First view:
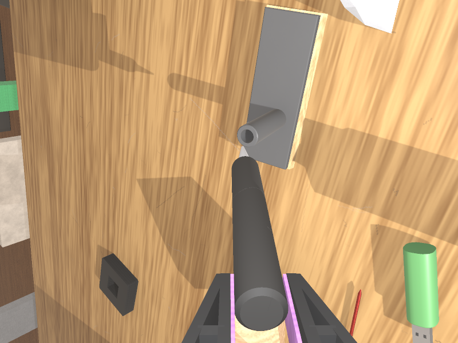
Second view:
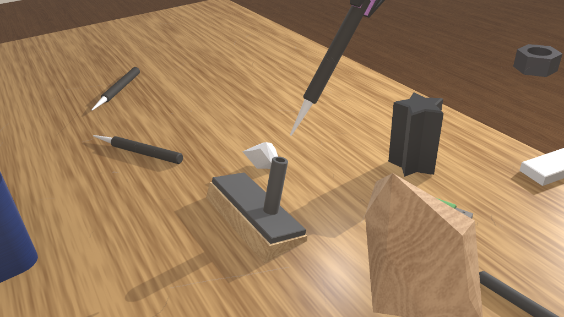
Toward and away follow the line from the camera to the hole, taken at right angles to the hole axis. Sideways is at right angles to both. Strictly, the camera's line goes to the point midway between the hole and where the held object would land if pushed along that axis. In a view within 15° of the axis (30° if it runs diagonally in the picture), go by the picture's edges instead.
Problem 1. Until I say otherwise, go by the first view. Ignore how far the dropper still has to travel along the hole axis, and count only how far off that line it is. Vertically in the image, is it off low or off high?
Low
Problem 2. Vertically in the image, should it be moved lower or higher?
Higher
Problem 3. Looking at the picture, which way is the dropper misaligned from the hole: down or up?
Down
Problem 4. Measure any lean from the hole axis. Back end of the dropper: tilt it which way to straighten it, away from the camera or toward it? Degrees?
Away from the camera, 22.7°
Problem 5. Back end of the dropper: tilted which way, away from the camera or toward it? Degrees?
Toward the camera, 22.7°
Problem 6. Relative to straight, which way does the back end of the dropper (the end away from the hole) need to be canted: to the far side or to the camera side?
Far side
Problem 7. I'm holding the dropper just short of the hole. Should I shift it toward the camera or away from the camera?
I should shift it away from the camera.
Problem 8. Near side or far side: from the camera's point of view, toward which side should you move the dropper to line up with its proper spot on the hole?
Far side
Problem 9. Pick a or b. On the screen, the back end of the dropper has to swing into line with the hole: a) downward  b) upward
b
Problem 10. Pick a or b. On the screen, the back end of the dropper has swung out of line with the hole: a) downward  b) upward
a
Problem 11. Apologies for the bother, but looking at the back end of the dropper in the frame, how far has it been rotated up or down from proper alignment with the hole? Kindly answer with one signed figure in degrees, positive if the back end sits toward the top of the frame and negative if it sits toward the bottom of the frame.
-14.9°
